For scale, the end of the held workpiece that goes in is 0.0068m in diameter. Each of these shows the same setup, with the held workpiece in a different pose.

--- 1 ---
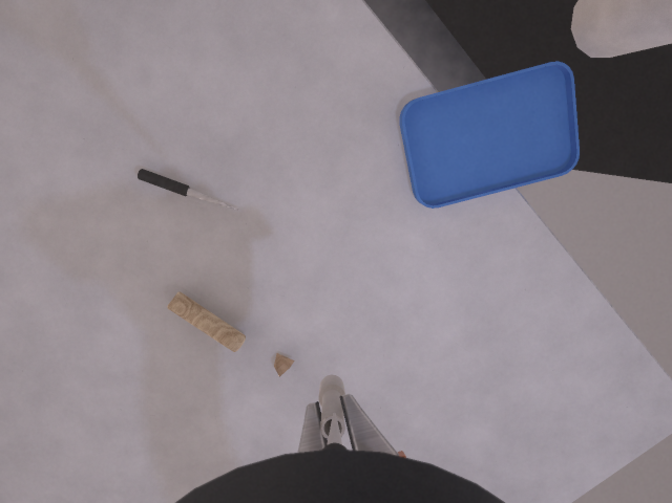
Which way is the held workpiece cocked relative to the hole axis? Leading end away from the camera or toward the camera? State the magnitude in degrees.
0°
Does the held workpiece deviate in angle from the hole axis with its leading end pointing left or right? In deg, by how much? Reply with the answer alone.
right, 1°
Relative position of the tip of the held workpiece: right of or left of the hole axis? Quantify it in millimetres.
right, 0.9 mm
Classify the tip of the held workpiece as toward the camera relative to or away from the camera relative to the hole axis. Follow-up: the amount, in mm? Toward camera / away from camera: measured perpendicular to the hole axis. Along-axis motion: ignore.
toward, 7.7 mm
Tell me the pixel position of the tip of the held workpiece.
(334,414)

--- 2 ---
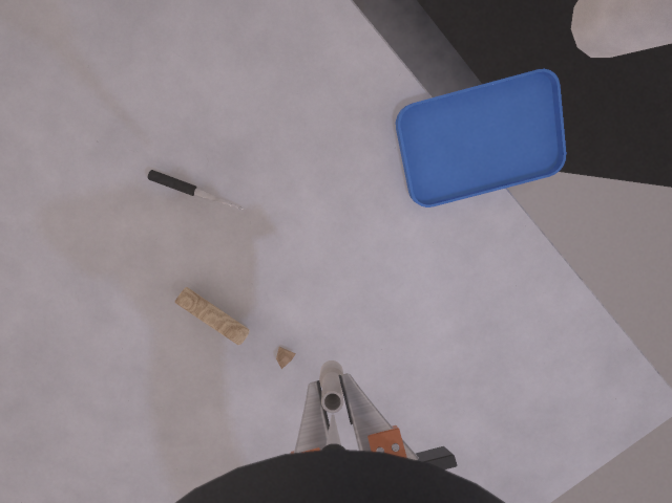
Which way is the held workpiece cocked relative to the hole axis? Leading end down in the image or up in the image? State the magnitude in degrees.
0°
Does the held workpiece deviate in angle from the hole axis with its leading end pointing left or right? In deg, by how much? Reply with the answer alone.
0°
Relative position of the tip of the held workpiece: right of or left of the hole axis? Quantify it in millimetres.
0.0 mm
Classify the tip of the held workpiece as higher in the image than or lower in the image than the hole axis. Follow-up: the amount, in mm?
0.0 mm
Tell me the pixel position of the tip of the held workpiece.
(332,415)

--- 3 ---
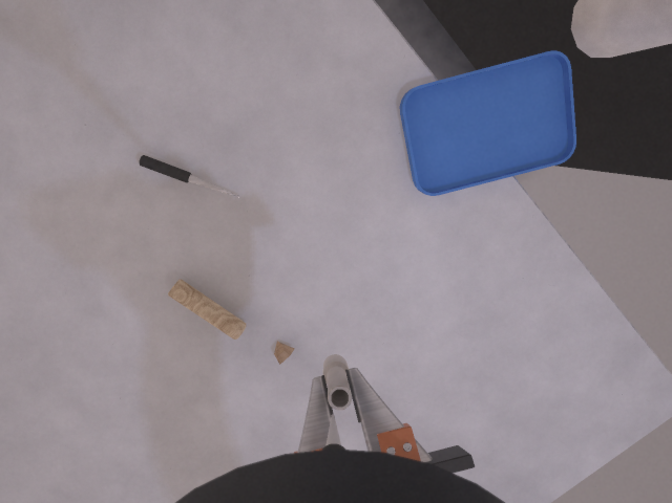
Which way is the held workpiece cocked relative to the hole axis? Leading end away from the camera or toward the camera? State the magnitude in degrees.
0°
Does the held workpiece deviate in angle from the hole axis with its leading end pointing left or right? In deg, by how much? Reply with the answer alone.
right, 1°
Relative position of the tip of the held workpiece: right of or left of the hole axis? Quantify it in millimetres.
left, 4.0 mm
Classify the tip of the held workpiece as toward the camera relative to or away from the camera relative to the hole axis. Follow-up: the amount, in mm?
away, 5.6 mm
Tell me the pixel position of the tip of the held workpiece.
(332,415)

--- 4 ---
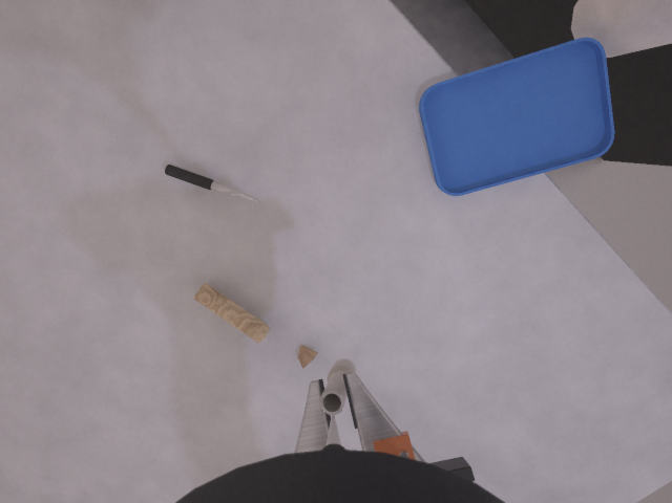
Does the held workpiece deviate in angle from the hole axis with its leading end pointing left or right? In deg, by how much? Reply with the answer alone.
left, 6°
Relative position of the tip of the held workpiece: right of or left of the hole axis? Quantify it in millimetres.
right, 2.3 mm
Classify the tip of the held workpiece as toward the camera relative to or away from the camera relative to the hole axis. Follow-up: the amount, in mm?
away, 4.4 mm
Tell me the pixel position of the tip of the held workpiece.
(332,415)

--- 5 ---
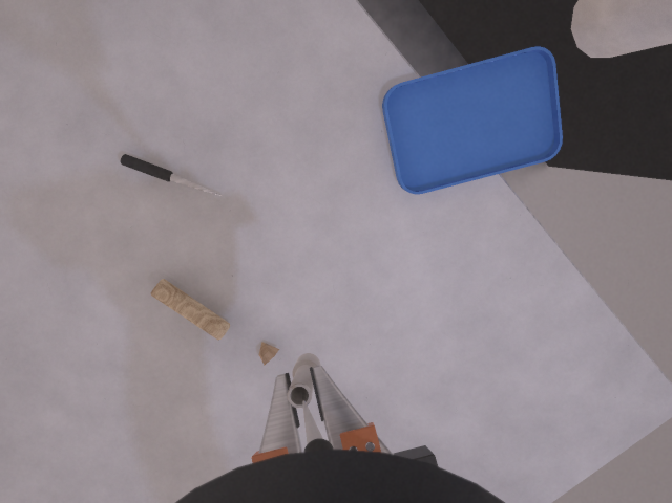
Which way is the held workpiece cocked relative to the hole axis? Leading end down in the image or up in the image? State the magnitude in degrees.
up, 5°
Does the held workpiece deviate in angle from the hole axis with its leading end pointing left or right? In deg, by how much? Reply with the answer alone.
left, 9°
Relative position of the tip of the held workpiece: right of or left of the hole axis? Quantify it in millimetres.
right, 2.2 mm
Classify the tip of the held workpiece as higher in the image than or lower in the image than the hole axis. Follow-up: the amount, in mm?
lower, 2.1 mm
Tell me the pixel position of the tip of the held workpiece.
(304,402)
